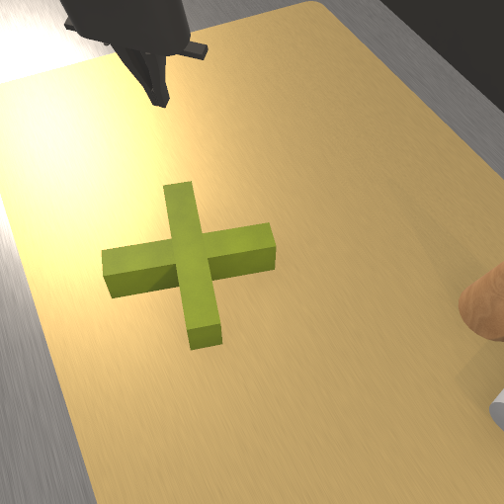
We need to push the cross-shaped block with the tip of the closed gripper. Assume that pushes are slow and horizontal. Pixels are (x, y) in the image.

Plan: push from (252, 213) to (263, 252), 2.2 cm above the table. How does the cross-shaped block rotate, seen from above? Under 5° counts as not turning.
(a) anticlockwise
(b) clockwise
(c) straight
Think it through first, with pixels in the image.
In the image, it goes mostly down.
The center of mass is at (191, 260). Projected to the push's height, it's at (190, 255).
The push's line passes right of the center of mass.
Pushing down, right of the center of mass, turns it clockwise.
Answer: b
